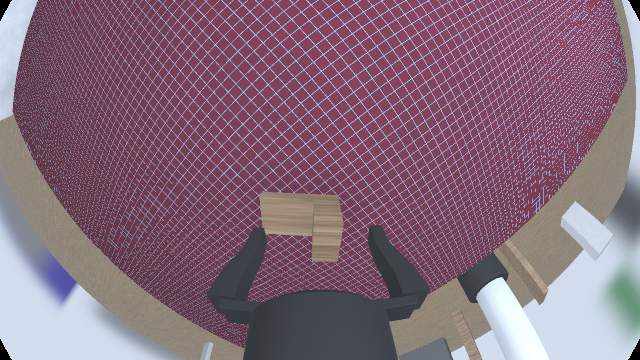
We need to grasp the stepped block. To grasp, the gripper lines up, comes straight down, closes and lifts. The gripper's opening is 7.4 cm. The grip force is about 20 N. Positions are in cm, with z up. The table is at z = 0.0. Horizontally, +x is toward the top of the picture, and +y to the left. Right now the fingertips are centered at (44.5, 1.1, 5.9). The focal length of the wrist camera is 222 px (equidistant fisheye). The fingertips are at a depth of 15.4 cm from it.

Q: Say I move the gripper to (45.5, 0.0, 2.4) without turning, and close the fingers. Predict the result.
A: The fingers miss it, and close on air.
